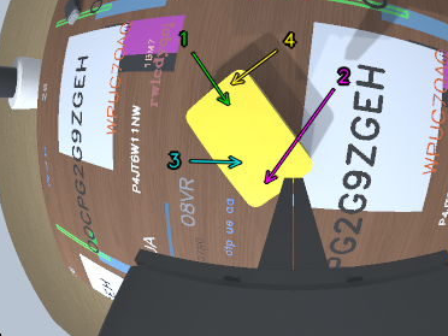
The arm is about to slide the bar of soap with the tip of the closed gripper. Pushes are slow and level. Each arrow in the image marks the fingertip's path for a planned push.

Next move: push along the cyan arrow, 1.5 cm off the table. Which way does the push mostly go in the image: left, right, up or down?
right

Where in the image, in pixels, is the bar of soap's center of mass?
(249, 138)

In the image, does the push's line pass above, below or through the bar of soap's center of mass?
Below it

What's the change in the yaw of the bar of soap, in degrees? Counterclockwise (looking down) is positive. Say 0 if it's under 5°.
19
